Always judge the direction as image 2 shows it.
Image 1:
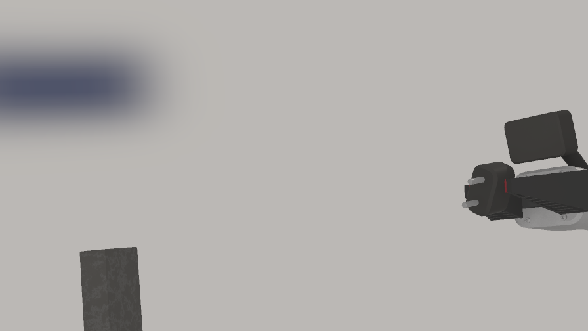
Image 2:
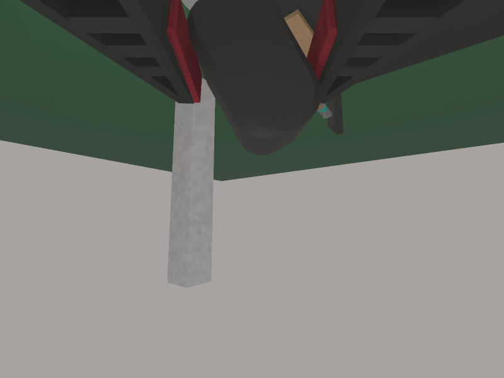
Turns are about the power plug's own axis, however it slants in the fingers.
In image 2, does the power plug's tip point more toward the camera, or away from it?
away
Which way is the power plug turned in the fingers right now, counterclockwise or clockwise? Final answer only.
counterclockwise
